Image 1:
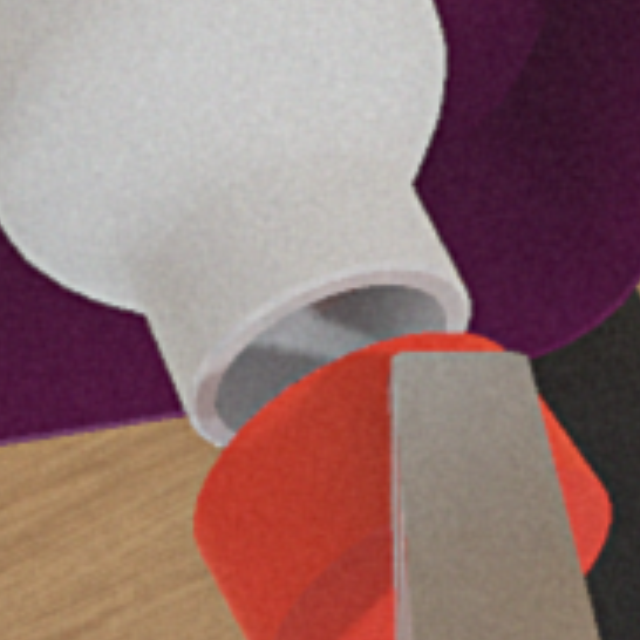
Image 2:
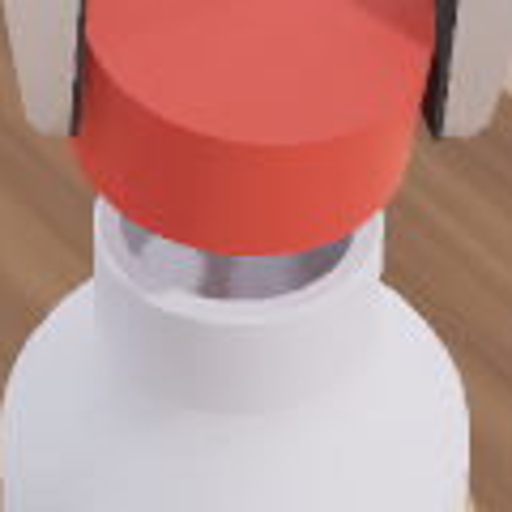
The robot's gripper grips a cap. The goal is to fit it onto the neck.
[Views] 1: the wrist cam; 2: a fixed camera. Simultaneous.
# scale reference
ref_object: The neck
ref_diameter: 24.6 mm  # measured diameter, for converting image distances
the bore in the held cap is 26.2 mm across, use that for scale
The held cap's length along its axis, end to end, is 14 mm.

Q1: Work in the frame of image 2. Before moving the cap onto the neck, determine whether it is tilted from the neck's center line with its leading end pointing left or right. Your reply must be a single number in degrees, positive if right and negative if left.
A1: -6.1

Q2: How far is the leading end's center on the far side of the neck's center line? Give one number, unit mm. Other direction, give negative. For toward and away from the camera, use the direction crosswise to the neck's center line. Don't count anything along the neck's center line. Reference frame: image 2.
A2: 1

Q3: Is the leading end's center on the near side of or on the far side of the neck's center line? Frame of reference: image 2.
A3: far side

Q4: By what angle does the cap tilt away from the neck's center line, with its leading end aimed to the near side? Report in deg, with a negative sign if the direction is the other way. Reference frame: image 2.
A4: -3.5

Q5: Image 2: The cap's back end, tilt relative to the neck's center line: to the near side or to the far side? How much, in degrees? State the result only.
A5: near side, 3.5°
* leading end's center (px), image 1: [358, 462]
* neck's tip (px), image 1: [331, 366]
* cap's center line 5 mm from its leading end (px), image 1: [387, 509]
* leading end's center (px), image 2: [236, 128]
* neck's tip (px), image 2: [238, 215]
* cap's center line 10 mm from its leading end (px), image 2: [251, 45]
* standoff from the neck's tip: 9 mm
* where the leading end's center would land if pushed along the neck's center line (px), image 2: [235, 204]
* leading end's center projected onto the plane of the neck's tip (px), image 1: [316, 371]
